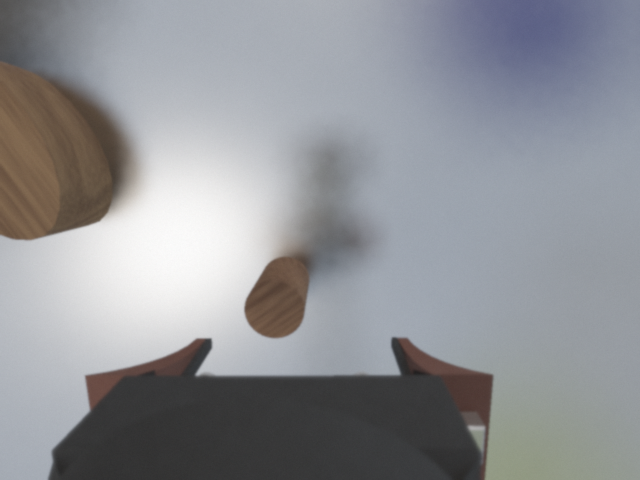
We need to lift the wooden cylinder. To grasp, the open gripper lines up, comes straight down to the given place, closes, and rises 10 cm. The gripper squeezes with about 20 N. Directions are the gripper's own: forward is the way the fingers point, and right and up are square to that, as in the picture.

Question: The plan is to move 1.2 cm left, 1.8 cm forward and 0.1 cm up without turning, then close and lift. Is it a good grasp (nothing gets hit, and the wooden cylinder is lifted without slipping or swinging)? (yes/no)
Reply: no

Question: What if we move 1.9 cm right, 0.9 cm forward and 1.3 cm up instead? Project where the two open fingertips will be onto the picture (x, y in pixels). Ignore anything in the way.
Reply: (266, 299) and (437, 298)

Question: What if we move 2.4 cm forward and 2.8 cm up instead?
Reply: (225, 252) and (382, 251)

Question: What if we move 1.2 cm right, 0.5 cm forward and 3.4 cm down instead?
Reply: (252, 416) and (418, 416)
